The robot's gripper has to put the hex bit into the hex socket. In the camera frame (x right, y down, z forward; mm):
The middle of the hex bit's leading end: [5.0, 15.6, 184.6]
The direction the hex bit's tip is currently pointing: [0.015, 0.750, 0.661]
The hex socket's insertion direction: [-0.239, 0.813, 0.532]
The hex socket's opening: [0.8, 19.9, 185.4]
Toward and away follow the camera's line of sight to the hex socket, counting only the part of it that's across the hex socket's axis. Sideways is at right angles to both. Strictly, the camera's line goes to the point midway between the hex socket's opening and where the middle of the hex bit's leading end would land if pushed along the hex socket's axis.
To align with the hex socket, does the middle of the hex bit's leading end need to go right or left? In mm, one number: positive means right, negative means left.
-2.7
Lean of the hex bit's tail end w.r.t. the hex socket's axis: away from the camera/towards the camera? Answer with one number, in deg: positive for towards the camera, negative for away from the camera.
11
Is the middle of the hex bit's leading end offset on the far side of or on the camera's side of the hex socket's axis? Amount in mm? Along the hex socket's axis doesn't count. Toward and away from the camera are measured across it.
2.2 mm to the far side
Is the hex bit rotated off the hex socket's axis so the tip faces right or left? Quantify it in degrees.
13° right
